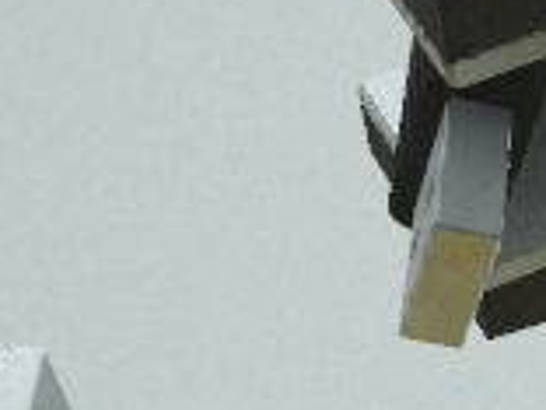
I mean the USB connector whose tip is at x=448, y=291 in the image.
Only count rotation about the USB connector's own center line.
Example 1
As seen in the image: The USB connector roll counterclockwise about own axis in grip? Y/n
No
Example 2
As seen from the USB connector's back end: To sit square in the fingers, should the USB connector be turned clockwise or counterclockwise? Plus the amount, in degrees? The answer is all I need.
Clockwise, 18°
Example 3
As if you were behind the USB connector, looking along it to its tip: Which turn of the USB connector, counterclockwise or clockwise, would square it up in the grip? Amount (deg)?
Clockwise, 18°
